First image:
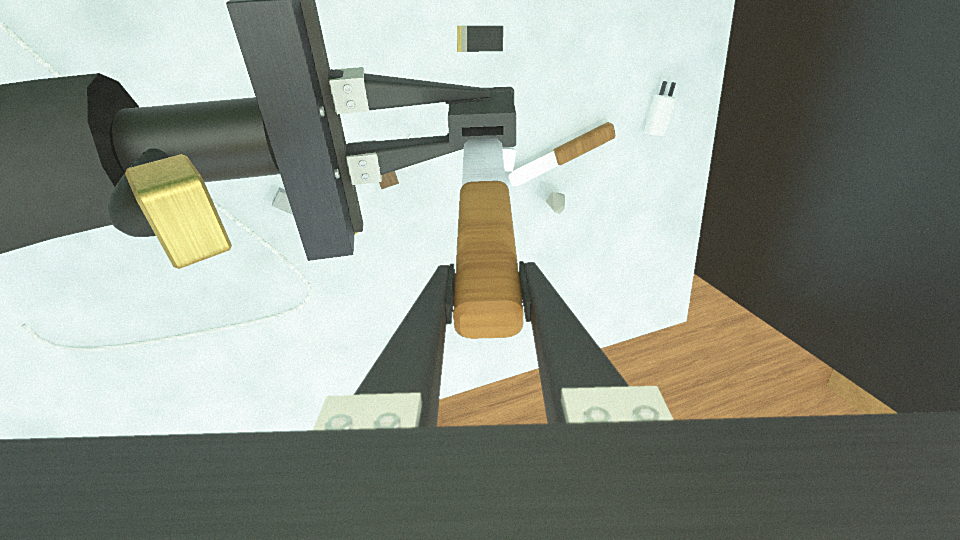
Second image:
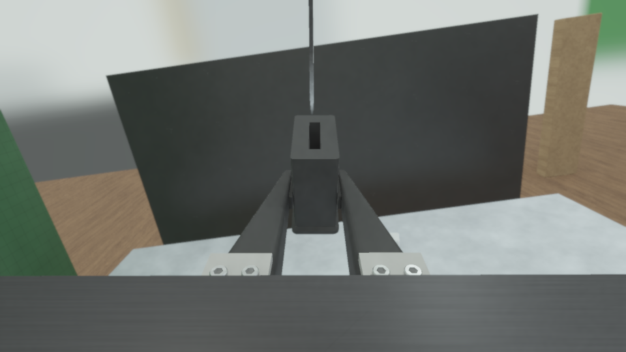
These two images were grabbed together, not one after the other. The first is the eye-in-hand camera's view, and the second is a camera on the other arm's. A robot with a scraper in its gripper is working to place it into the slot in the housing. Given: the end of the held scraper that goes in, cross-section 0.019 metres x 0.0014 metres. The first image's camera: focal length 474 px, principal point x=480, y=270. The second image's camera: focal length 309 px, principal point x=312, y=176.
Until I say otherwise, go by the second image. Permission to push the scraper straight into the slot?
Yes. It's lined up and straight, so push it straight in.
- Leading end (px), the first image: x=482, y=138
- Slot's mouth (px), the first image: x=482, y=131
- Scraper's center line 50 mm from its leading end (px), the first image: x=484, y=183
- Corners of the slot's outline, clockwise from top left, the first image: x=461, y=127, x=503, y=125, x=503, y=134, x=461, y=136
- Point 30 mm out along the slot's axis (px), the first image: x=483, y=154
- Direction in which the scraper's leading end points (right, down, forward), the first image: [-0.01, -0.61, 0.79]
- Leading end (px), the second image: x=312, y=106
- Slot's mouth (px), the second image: x=314, y=134
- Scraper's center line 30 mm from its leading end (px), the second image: x=311, y=24
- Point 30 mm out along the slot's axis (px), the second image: x=314, y=63
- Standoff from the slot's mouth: 12.8 mm
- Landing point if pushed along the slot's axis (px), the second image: x=312, y=134
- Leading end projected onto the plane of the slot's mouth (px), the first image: x=482, y=129
